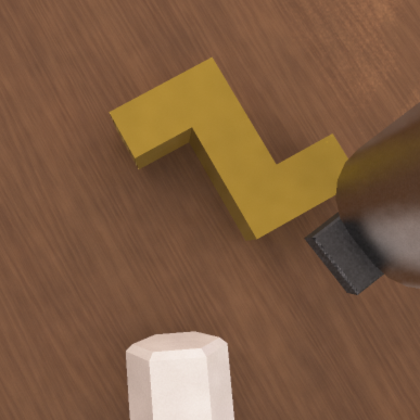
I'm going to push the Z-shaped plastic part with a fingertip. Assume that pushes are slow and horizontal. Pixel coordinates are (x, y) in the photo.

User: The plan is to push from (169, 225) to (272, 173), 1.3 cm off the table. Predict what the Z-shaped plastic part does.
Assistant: It slides, and turns counterclockwise by about 30° (seen from above).
